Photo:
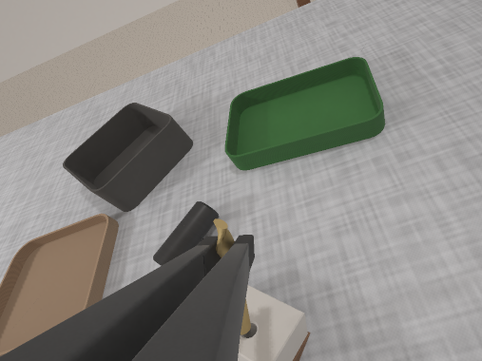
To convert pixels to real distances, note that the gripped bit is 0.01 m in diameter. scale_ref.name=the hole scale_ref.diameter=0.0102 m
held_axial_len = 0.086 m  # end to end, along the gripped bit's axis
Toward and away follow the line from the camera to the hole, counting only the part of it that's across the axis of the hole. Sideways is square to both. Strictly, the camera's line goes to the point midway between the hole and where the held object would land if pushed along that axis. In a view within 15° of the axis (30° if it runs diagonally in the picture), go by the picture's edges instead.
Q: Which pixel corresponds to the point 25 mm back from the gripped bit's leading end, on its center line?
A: [237, 303]
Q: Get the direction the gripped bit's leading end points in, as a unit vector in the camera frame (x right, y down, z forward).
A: [0.02, 0.85, 0.53]
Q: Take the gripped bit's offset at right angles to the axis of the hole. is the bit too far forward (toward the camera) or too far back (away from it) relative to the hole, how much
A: too far forward, 1 mm
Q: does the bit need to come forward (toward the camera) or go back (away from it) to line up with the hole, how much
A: back, 1 mm
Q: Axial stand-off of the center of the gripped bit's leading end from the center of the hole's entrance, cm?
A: 0.6 cm
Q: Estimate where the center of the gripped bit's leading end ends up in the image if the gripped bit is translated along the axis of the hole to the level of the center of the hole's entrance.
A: [245, 333]
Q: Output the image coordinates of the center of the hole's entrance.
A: [249, 329]
